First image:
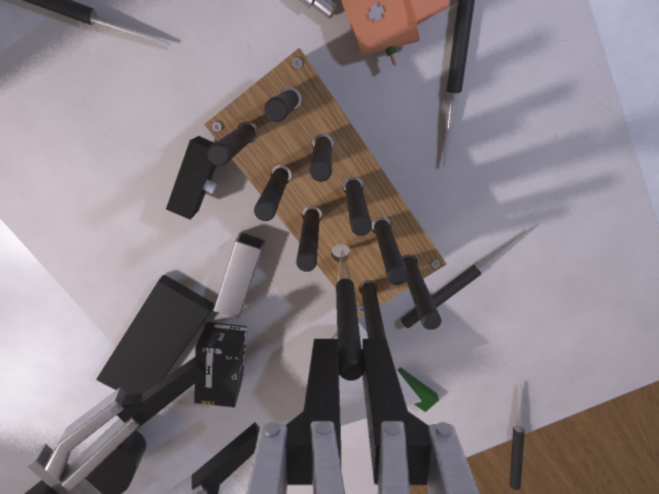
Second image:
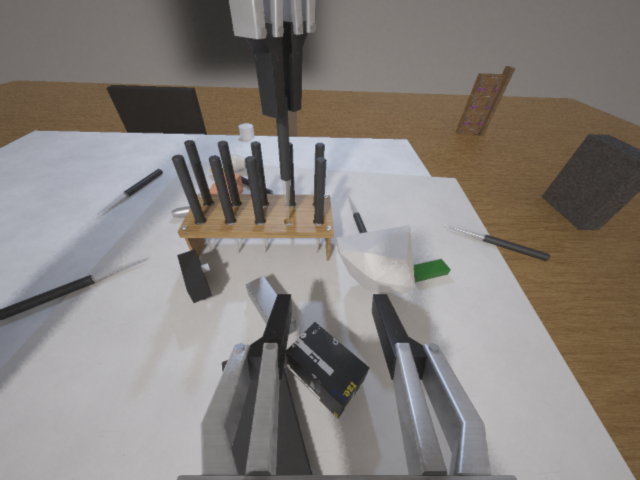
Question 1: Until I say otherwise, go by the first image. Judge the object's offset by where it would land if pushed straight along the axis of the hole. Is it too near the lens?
Yes
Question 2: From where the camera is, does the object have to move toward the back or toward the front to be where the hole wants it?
back
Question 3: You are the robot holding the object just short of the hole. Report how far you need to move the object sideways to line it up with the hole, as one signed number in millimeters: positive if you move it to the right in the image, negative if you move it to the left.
-1.0 mm
